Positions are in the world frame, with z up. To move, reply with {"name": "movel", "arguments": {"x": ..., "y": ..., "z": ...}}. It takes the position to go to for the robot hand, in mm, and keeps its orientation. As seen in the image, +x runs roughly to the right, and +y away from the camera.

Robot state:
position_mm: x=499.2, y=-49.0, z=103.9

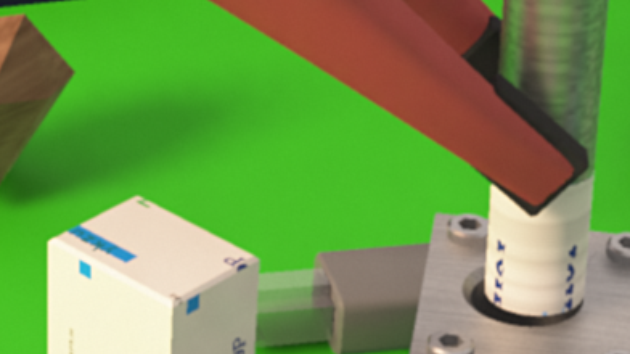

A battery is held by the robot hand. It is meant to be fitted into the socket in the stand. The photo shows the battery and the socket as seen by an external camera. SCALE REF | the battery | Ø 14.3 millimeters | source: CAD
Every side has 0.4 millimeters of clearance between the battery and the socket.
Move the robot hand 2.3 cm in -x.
{"name": "movel", "arguments": {"x": 476.2, "y": -49.0, "z": 103.9}}
